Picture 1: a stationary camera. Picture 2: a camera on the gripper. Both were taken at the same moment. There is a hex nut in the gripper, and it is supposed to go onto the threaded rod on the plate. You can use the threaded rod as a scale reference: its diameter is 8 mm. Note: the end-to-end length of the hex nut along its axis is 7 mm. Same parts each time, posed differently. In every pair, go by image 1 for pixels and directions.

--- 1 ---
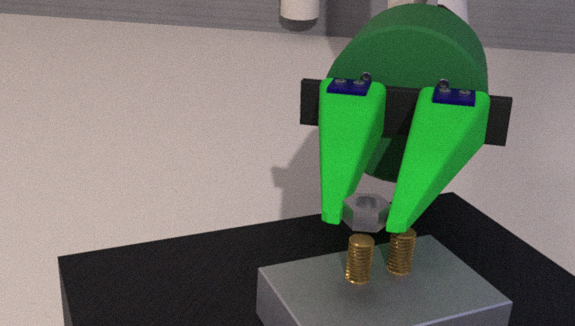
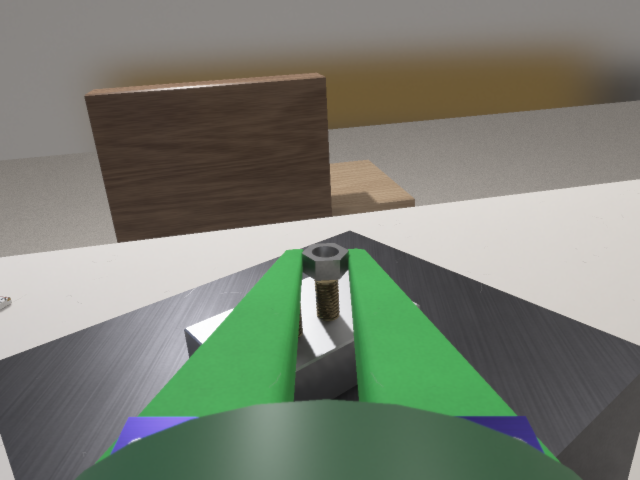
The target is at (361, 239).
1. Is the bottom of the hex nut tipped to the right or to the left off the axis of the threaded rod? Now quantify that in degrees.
right, 2°

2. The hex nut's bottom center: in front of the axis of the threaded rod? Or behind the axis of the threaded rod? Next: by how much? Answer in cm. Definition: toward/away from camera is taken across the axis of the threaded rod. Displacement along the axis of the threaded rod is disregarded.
behind, 0.4 cm

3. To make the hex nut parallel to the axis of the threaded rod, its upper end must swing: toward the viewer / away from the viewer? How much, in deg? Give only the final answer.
0°
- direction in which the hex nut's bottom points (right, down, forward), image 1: [-0.02, 0.92, 0.40]
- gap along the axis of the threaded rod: 0.4 cm

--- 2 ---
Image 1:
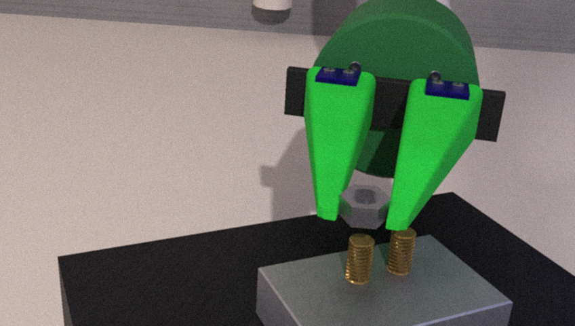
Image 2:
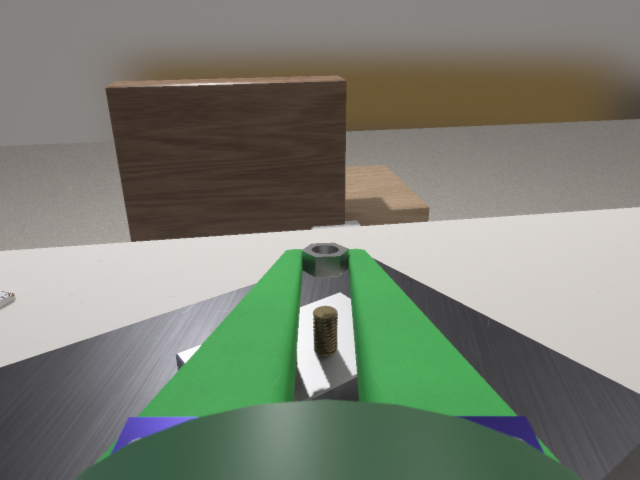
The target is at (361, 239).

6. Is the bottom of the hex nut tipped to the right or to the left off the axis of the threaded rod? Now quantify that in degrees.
right, 1°

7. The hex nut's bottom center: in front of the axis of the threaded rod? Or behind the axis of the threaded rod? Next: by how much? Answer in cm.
in front, 0.6 cm

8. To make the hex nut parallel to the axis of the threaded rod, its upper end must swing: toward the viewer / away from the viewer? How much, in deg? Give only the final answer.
away, 5°
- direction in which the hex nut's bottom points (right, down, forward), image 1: [-0.03, 0.88, 0.48]
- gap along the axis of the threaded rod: 1.1 cm

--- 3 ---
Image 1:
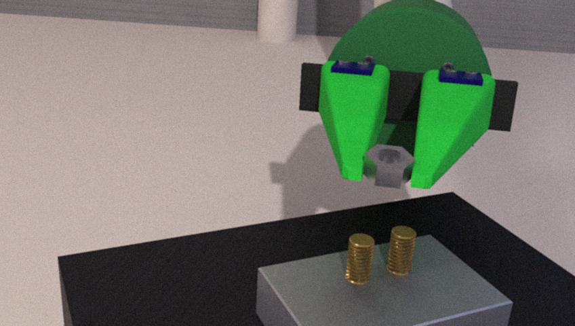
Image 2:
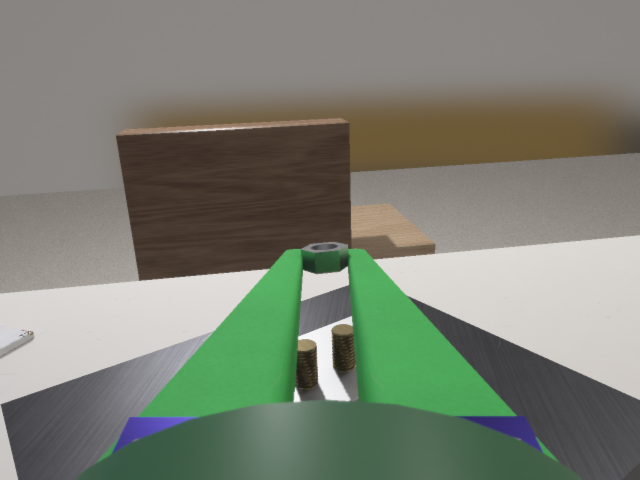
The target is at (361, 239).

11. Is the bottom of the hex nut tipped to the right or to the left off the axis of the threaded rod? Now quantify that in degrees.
left, 2°

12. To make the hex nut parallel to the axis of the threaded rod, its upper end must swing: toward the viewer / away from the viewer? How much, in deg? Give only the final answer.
away, 7°
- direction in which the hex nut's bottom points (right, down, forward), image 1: [-0.07, 0.85, 0.52]
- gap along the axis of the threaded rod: 2.2 cm

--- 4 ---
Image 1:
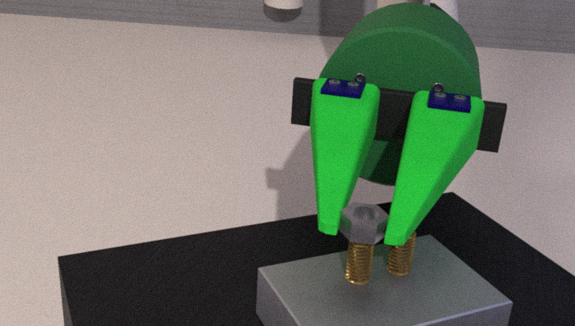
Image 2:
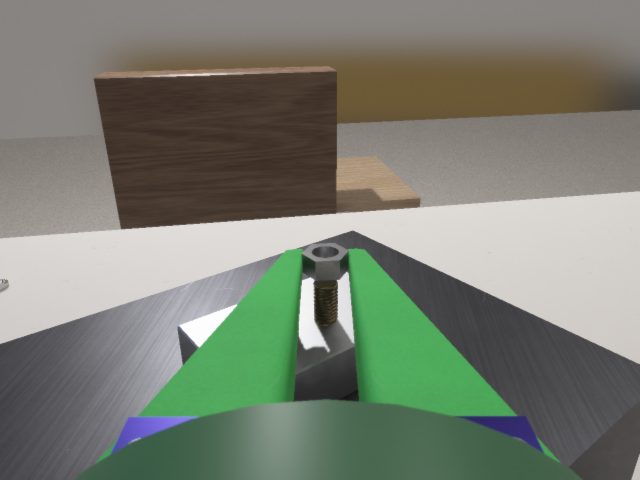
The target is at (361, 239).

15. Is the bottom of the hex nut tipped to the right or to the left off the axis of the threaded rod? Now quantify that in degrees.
0°

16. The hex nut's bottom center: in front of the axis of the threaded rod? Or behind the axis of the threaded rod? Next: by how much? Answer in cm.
in front, 0.1 cm

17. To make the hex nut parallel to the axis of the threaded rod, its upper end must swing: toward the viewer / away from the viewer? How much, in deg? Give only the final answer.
0°
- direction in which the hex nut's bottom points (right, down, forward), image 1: [-0.06, 0.91, 0.41]
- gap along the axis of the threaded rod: 0.3 cm

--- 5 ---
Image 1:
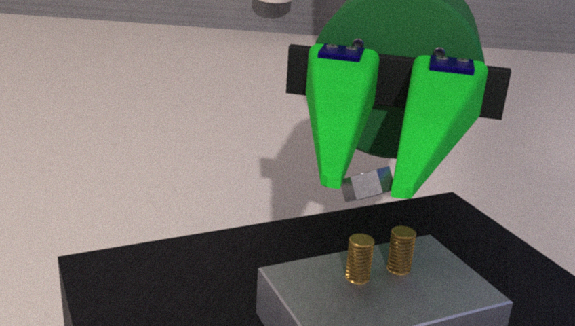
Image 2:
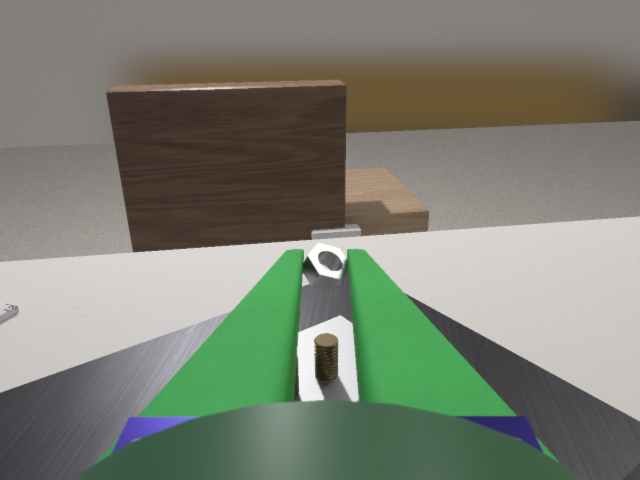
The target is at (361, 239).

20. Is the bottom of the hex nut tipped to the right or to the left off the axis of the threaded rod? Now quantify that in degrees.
right, 22°

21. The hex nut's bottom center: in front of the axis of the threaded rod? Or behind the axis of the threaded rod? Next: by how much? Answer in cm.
in front, 0.8 cm

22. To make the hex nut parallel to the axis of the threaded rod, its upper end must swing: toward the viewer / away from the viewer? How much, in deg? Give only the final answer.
toward, 23°
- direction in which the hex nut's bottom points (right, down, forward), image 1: [0.27, 0.96, -0.03]
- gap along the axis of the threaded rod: 1.9 cm

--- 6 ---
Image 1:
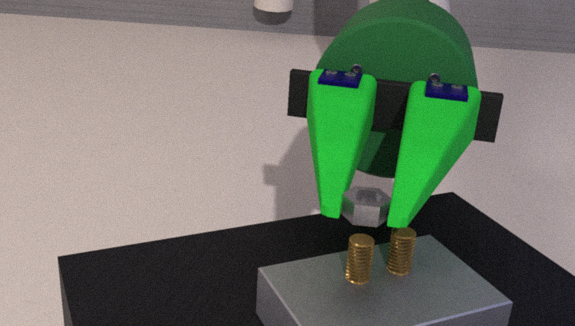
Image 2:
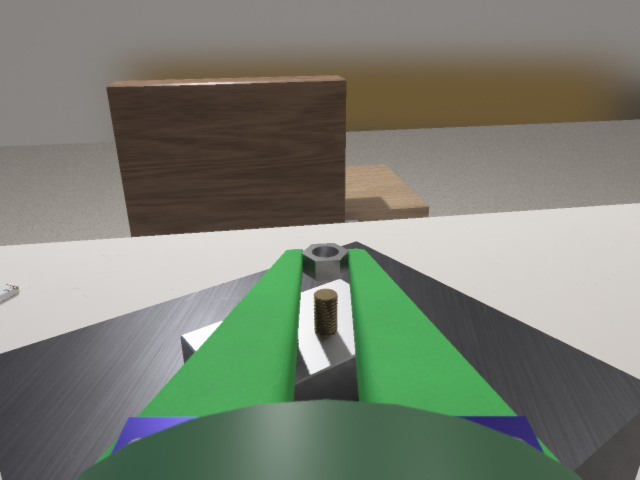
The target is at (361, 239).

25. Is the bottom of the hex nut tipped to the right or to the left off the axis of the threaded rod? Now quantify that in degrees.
0°

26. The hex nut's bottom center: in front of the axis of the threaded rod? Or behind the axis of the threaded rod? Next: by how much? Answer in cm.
0.0 cm

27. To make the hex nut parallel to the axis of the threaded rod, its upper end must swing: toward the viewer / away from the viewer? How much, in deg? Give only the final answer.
0°
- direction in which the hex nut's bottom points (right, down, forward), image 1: [-0.06, 0.91, 0.40]
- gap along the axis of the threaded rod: 0.8 cm
